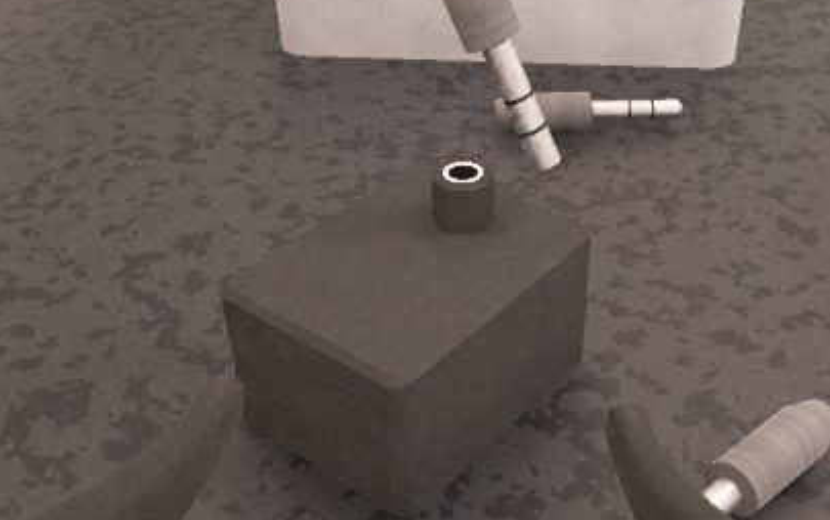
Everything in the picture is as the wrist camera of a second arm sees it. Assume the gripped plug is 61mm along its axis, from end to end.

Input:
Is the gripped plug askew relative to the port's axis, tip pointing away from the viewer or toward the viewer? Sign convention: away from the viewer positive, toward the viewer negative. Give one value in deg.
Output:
-9

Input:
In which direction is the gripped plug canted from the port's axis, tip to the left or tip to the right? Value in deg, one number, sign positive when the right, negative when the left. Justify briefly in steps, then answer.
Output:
Tip at (548, 167)
30 mm back along its center line: (493, 39)
If it were straight, that would be at (553, 34)
The difference has a component of 59.2 px to the left
At about 5.03 px/mm, that's 59.2 / 5.03 = 11.8 mm
Its upper end leans asin(11.8 / 30) = 23° that way, so its tip points to the right
Final answer: 23
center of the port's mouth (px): (463, 172)
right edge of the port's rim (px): (478, 172)
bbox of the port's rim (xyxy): [447, 164, 478, 180]
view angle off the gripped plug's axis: 70 deg
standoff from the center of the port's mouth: 2.5 mm
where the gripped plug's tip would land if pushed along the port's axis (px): (547, 177)
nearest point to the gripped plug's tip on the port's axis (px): (462, 162)
